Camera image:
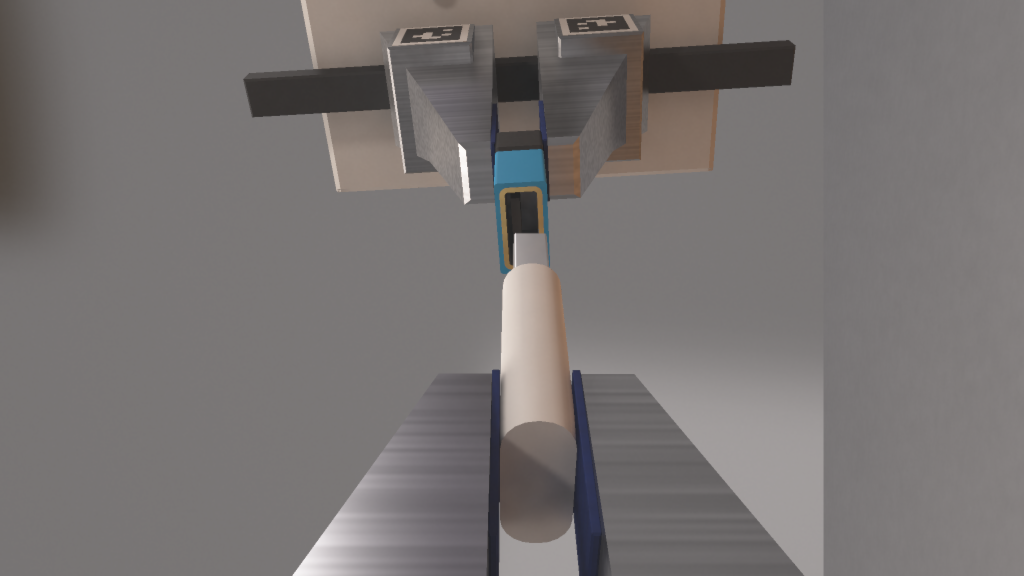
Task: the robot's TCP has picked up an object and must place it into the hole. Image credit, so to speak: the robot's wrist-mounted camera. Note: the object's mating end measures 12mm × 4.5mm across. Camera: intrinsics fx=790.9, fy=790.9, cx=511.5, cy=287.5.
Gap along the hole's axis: 10.6 mm
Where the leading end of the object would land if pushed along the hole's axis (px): (527, 236)
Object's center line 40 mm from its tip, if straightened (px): (538, 473)

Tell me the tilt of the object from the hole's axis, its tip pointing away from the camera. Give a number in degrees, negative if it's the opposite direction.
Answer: 1

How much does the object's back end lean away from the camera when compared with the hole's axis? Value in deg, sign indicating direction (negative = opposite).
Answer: -1

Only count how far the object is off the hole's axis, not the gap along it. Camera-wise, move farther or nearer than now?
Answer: Nearer

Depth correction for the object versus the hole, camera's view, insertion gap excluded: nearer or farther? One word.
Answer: nearer

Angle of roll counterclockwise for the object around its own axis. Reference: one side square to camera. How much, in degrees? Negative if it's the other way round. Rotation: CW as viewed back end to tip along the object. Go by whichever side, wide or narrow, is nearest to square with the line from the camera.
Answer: -3

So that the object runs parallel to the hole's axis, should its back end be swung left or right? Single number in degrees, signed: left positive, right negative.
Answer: 0

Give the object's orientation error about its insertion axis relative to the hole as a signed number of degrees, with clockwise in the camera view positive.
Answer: 4°
